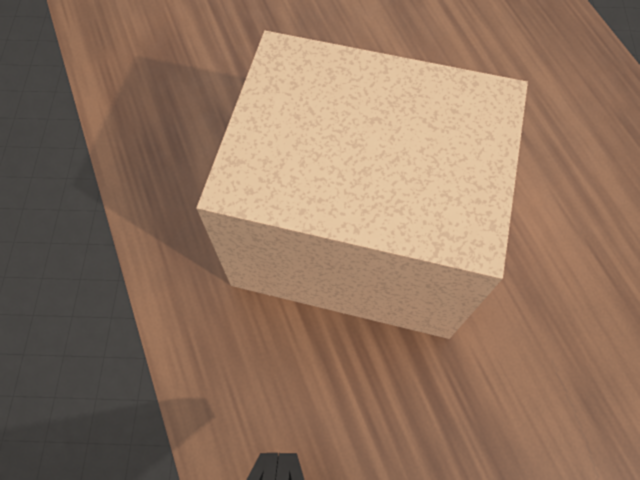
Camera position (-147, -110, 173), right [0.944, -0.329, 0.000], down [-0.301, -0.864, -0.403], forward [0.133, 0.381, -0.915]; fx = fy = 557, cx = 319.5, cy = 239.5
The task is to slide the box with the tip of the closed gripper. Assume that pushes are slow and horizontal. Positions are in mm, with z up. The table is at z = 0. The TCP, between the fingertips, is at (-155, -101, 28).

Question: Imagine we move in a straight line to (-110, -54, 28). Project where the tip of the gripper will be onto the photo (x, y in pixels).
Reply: (379, 236)

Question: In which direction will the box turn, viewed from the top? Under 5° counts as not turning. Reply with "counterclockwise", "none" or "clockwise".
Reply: counterclockwise

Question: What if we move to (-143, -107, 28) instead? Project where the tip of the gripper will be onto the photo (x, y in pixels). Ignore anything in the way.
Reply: (332, 468)

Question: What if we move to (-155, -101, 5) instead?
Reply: (284, 463)

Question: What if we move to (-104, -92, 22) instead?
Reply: (449, 360)
